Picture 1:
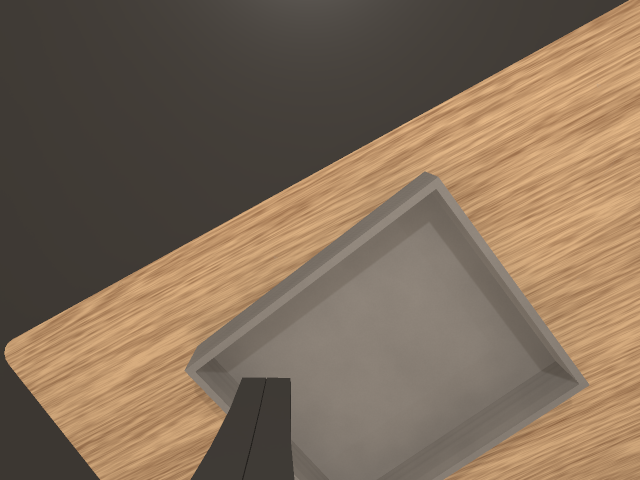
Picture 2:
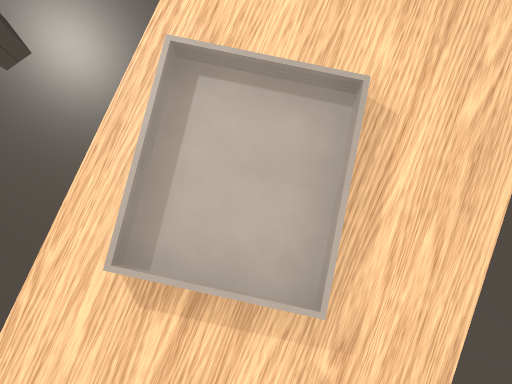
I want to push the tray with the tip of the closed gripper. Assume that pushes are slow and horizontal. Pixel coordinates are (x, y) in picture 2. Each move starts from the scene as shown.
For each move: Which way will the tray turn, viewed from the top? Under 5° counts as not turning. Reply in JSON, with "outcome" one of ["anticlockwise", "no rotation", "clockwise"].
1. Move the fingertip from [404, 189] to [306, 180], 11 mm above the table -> {"outcome": "no rotation"}
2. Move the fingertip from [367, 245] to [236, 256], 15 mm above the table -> {"outcome": "clockwise"}
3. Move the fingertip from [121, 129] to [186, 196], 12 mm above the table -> {"outcome": "anticlockwise"}
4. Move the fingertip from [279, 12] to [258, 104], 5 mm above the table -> {"outcome": "no rotation"}
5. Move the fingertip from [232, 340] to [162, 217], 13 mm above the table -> {"outcome": "clockwise"}
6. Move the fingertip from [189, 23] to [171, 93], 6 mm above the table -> {"outcome": "anticlockwise"}
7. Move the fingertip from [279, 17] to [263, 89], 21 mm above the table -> {"outcome": "no rotation"}
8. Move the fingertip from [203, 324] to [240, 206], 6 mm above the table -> {"outcome": "no rotation"}
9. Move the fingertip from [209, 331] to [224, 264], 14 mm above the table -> {"outcome": "no rotation"}
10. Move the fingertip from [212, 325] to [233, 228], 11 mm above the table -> {"outcome": "no rotation"}
